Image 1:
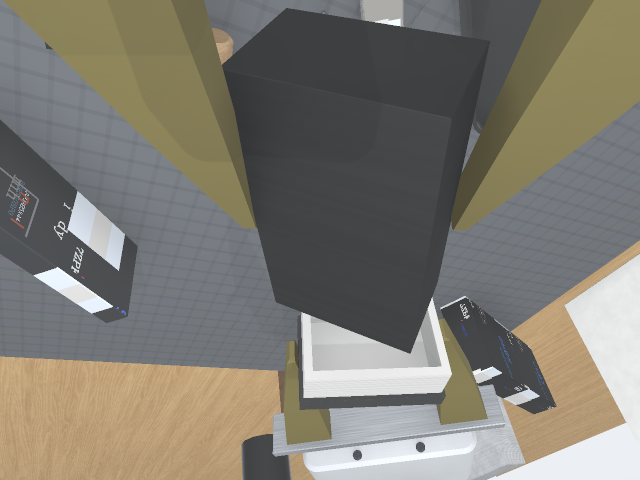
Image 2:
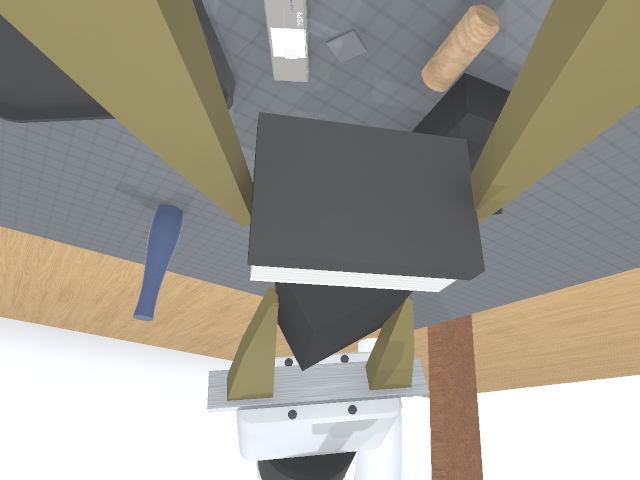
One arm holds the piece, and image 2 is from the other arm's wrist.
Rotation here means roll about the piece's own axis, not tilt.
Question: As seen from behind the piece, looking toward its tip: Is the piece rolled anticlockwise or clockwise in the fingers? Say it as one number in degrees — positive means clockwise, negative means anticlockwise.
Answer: 24
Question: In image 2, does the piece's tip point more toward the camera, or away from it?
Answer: toward
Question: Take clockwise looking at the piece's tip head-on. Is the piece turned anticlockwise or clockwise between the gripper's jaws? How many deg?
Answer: anticlockwise, 24°
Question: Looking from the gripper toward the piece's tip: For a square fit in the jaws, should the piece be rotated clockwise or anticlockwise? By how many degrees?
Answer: anticlockwise, 24°
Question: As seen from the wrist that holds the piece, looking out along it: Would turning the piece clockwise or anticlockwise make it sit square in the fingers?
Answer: anticlockwise
